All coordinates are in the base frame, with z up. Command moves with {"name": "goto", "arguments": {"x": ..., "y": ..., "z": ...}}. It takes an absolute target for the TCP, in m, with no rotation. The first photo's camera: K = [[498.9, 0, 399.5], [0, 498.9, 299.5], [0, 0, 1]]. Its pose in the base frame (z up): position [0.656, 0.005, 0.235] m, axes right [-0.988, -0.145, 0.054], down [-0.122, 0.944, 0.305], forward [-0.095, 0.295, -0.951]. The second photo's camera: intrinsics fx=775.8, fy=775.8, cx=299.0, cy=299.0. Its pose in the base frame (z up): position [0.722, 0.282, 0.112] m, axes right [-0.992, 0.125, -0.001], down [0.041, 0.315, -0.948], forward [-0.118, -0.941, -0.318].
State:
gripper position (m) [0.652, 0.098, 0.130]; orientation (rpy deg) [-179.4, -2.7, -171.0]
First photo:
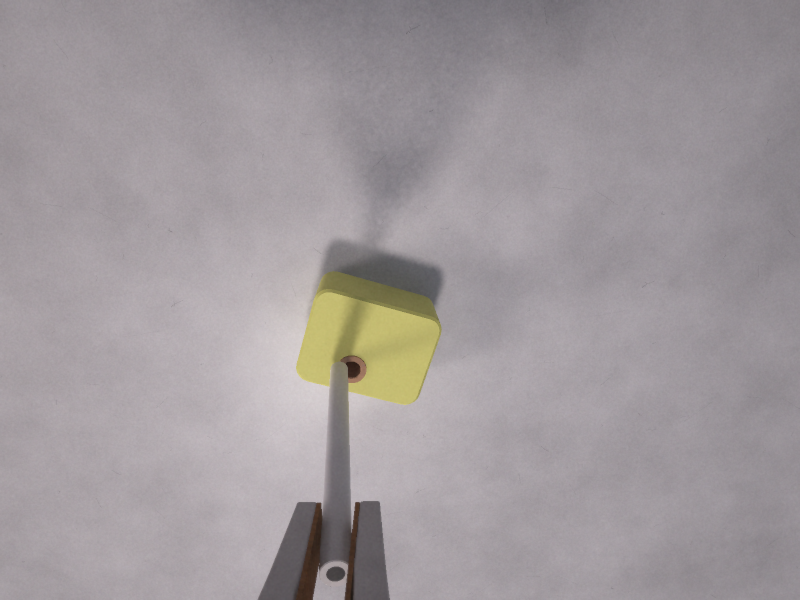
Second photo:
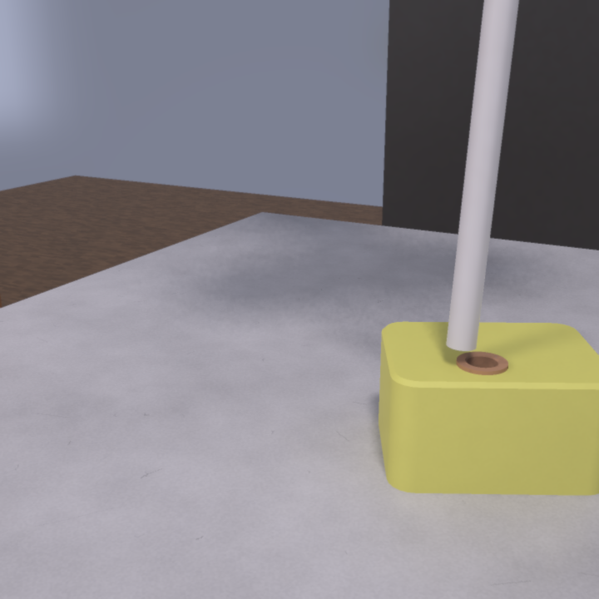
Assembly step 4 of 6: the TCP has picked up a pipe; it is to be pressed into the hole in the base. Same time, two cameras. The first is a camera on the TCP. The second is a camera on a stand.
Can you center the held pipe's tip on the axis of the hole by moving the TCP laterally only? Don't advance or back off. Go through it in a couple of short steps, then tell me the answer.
Now at [0.652, 0.098, 0.130]
Move by [-0.005, 0.001, 0.000]
x: 0.652 - 0.005 = 0.647
y: 0.098 + 0.001 = 0.099
z: 0.130 + 0.000 = 0.130
Answer: {"name": "goto", "arguments": {"x": 0.647, "y": 0.099, "z": 0.130}}
